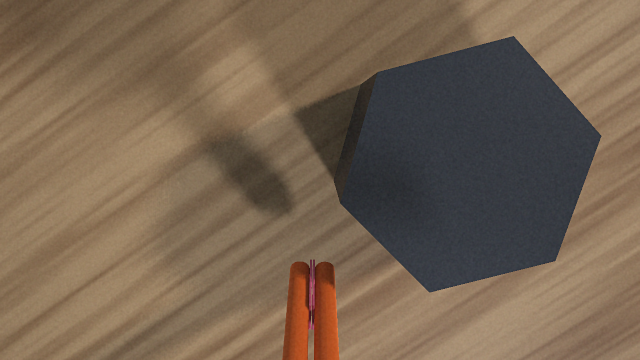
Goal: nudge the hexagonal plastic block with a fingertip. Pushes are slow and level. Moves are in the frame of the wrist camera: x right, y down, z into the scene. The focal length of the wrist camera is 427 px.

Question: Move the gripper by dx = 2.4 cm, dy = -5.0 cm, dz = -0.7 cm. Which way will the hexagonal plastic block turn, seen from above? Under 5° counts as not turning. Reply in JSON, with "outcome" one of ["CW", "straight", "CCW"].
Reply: {"outcome": "CW"}

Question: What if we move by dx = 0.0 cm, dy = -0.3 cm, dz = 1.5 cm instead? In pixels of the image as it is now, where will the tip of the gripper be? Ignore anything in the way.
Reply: (313, 252)

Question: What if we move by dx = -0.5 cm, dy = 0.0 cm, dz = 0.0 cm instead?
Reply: (297, 270)
